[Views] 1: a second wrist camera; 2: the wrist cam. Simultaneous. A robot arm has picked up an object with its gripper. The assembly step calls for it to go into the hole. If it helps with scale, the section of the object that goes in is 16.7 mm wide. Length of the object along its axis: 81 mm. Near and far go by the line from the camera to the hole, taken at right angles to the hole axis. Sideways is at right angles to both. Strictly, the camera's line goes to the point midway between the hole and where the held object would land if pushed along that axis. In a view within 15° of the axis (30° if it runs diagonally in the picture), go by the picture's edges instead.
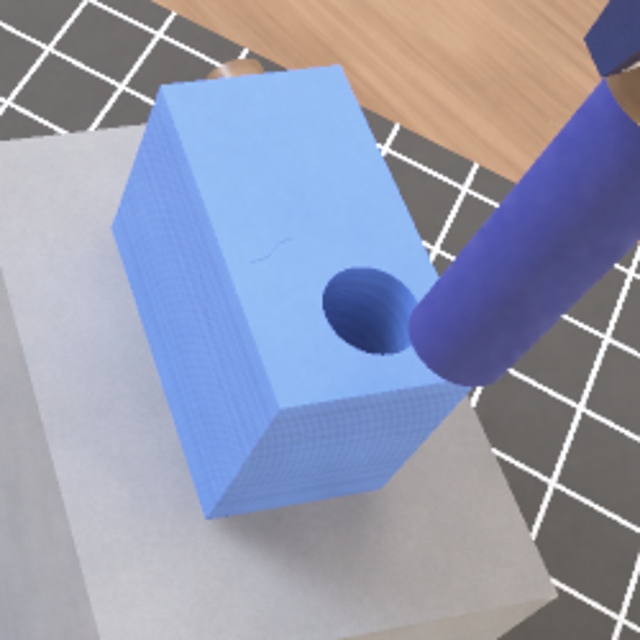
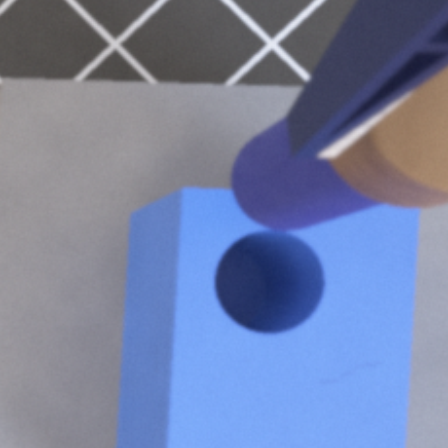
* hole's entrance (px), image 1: (372, 310)
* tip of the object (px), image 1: (459, 340)
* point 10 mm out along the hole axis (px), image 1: (392, 280)
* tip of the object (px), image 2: (287, 178)
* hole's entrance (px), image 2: (269, 281)
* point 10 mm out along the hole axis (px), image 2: (286, 279)
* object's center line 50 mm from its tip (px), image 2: (382, 134)
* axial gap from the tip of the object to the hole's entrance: 16.9 mm
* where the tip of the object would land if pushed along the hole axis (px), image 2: (258, 189)
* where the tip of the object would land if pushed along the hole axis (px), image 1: (419, 387)
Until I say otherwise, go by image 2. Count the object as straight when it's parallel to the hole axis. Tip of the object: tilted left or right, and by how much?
Right by 3°
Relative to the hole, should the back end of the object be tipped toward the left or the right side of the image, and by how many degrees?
Toward the right side, 3 degrees
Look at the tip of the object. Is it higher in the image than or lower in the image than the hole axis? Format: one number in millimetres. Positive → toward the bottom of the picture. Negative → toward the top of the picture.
-15.6
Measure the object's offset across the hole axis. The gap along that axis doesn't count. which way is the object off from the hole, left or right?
left
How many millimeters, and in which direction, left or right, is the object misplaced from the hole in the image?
1.6 mm, left
